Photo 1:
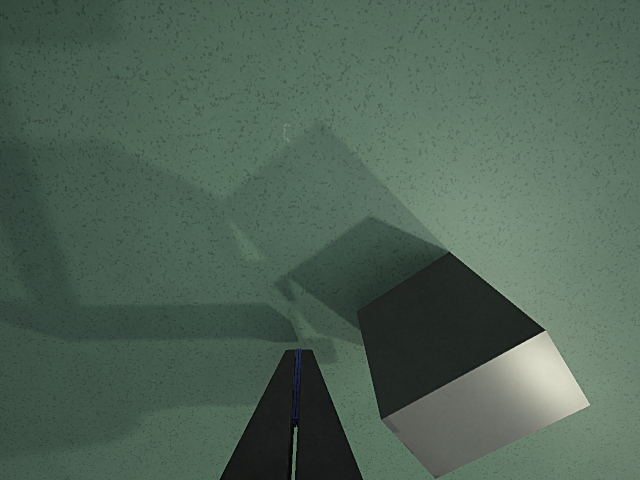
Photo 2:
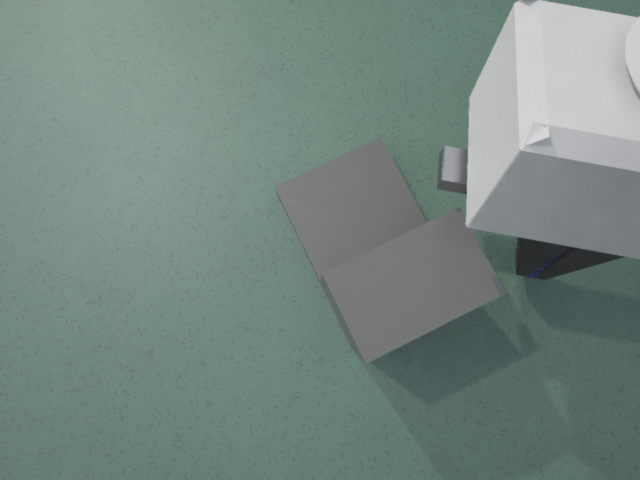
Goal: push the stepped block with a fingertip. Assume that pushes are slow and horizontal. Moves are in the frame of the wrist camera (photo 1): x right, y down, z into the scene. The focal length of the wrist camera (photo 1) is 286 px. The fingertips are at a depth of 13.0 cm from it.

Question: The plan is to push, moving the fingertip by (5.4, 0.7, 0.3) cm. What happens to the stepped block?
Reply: It slides, and turns counterclockwise by about 25° (seen from above).

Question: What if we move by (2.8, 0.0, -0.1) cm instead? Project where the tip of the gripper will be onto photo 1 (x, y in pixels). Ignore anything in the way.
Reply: (361, 354)
